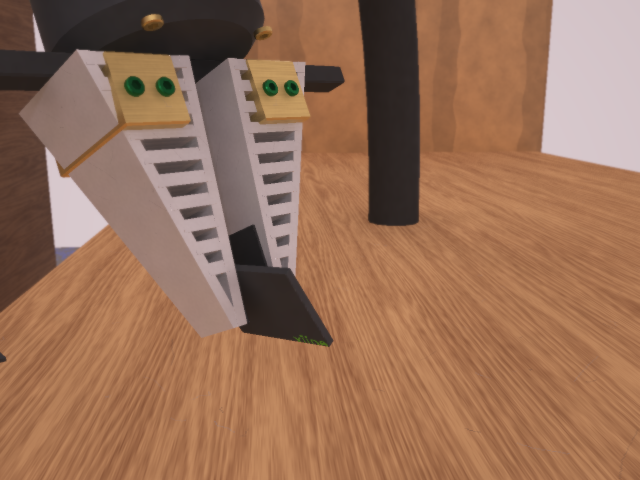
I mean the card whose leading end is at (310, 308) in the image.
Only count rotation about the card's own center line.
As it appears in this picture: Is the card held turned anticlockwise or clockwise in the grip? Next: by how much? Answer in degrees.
Anticlockwise, 31 deg
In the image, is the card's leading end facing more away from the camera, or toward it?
Toward
